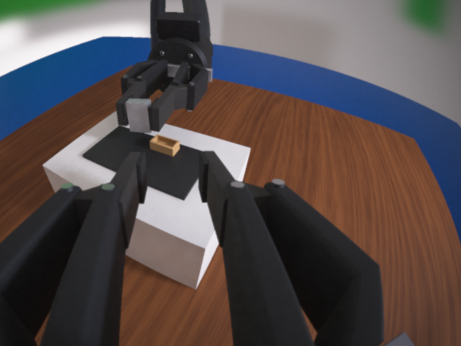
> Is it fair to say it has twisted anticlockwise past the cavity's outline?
Yes

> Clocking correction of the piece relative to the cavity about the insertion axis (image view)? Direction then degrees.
CW 12 deg

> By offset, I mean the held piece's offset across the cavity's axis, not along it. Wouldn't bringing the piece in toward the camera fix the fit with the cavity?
Yes

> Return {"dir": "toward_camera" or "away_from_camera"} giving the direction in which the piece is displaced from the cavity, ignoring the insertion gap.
{"dir": "away_from_camera"}

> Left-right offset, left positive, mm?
18.0 mm

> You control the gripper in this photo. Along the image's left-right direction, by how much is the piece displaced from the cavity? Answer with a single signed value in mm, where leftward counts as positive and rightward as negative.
+18.0 mm
